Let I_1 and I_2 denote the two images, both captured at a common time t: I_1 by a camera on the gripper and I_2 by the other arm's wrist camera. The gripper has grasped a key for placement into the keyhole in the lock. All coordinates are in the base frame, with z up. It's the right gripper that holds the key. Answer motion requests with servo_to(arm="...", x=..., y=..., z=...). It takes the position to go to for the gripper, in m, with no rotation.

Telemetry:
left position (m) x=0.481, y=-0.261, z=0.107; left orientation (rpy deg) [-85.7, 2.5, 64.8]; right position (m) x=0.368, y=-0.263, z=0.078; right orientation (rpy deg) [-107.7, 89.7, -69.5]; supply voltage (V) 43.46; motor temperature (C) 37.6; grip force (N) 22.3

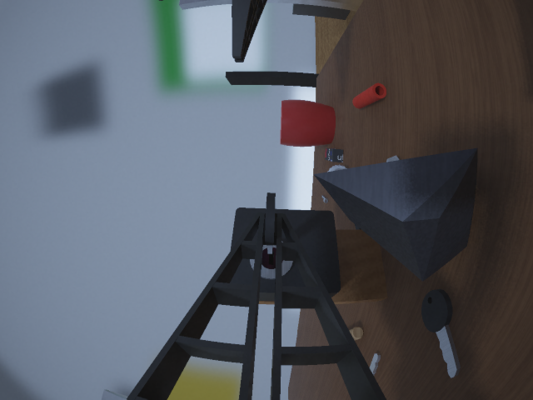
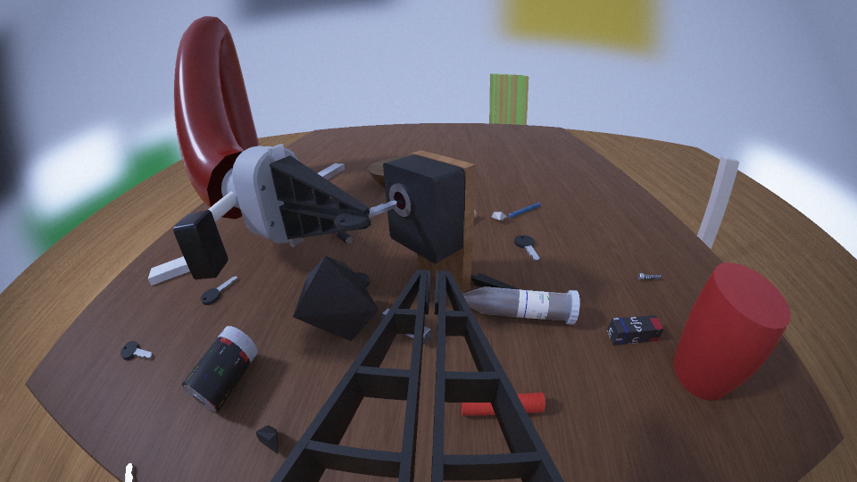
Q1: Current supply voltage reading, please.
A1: 43.46 V
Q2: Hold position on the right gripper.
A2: servo_to(arm="right", x=0.368, y=-0.263, z=0.078)
